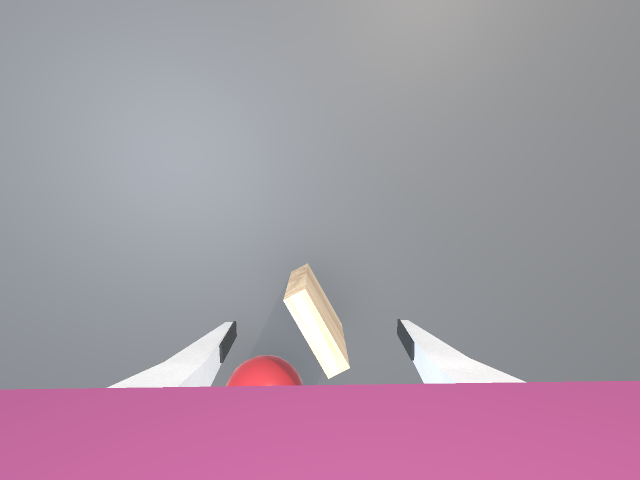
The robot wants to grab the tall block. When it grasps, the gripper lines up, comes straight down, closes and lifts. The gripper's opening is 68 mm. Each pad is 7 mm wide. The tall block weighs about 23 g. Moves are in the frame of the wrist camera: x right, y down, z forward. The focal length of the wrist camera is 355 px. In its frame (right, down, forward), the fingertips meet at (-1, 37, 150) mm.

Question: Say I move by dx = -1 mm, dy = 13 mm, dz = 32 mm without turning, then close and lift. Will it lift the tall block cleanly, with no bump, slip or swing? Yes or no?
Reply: No

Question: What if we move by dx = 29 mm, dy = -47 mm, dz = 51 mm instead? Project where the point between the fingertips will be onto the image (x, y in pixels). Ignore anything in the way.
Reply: (369, 222)
